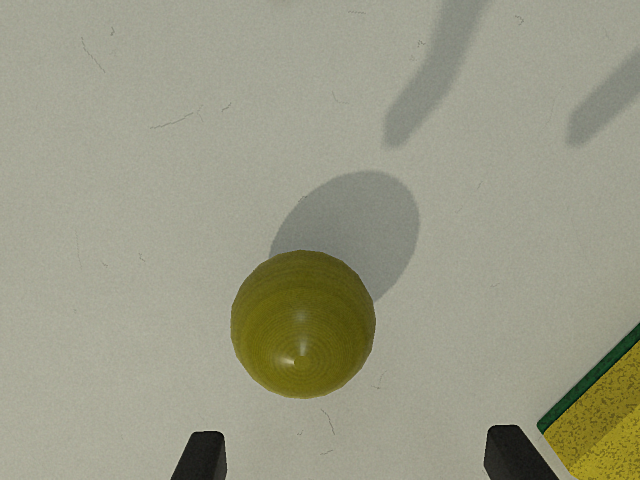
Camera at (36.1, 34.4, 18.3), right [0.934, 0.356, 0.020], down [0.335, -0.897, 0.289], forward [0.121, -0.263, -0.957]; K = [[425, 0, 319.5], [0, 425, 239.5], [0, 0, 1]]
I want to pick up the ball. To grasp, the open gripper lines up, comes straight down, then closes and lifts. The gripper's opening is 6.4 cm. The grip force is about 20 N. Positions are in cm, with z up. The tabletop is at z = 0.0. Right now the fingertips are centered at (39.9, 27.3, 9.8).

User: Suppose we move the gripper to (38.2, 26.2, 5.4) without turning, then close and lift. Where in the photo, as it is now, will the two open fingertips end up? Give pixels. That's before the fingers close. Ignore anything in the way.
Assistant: (192, 368) and (376, 365)

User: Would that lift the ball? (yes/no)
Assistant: no

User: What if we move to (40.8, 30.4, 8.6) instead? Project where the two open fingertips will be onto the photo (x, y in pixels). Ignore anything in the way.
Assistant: (303, 334) and (551, 330)

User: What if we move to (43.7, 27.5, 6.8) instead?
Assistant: (358, 409) and (554, 405)
